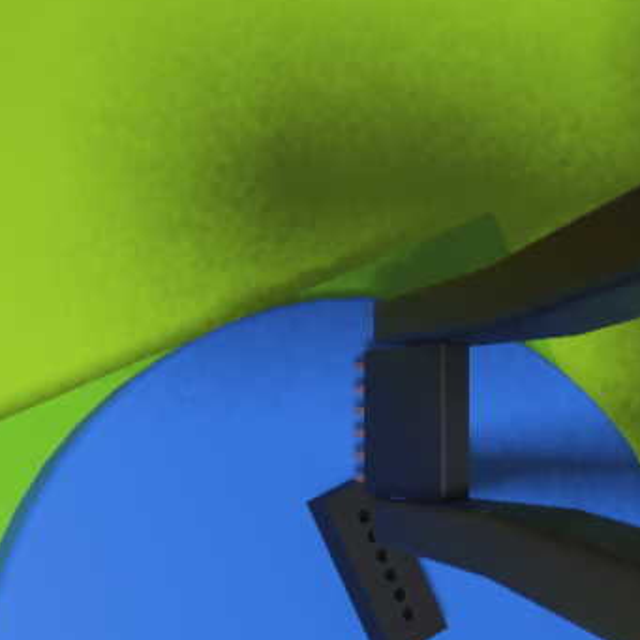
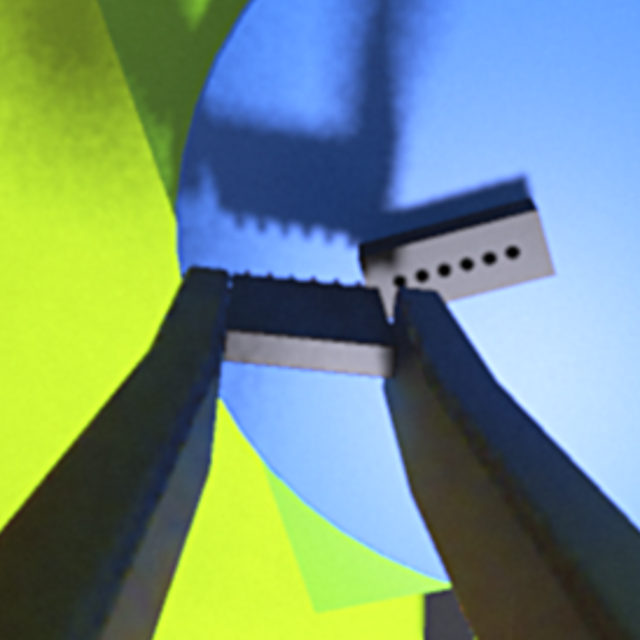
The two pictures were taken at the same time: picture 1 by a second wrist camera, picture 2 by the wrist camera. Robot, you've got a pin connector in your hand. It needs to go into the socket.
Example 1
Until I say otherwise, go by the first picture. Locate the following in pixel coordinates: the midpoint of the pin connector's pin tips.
(357, 422)
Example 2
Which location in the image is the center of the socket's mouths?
(387, 565)
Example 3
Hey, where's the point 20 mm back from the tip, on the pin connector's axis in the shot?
(418, 422)
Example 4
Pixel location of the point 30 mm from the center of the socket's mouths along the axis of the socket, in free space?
(478, 565)
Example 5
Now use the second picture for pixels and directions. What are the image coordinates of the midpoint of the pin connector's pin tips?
(302, 279)
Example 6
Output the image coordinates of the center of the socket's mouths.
(455, 267)
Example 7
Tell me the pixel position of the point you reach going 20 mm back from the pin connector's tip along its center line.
(307, 324)
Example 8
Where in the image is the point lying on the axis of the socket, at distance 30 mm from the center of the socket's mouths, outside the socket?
(472, 347)
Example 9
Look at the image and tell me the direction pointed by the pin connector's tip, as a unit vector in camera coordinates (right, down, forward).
[0.04, -0.23, 0.97]
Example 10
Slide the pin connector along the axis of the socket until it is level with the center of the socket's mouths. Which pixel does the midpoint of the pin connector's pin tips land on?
(302, 276)
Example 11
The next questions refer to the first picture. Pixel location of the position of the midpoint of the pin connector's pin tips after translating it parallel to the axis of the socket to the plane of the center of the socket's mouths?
(354, 422)
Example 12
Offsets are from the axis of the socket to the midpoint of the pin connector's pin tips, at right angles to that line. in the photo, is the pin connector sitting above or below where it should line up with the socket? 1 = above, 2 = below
1
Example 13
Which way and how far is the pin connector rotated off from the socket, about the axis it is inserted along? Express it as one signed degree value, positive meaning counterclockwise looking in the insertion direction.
-24°
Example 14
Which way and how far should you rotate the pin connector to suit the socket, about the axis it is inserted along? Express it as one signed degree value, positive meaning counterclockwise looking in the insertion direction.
+24°
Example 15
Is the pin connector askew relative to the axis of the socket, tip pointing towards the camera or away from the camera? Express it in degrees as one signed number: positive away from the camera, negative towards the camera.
-2
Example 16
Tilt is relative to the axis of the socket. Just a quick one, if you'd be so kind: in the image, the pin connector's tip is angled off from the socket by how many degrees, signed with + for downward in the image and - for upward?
-6°
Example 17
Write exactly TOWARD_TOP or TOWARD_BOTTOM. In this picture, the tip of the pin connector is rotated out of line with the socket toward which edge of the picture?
TOWARD_TOP
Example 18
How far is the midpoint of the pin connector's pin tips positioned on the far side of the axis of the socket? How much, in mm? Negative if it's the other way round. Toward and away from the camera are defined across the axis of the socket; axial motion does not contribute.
-3.0
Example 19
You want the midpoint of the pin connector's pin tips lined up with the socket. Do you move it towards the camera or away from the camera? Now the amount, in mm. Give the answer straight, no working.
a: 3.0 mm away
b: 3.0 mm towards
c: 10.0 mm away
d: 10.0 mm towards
a
